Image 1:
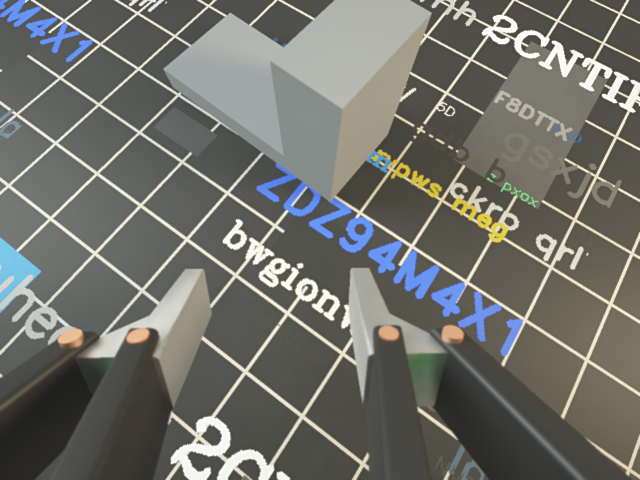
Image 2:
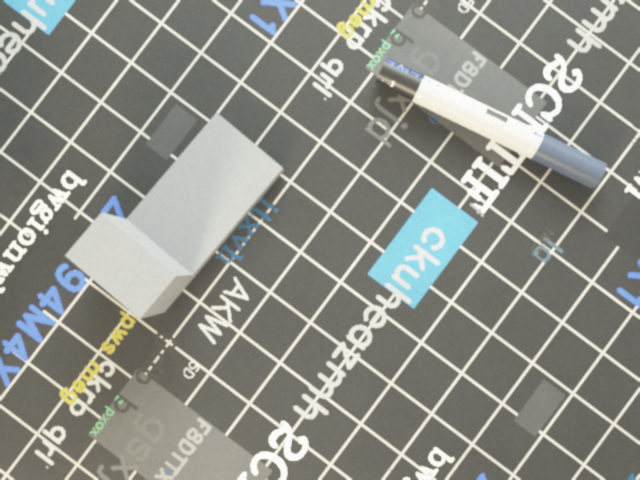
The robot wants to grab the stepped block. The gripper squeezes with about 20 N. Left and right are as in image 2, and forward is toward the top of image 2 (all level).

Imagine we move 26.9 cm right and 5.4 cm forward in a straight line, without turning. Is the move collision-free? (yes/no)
no
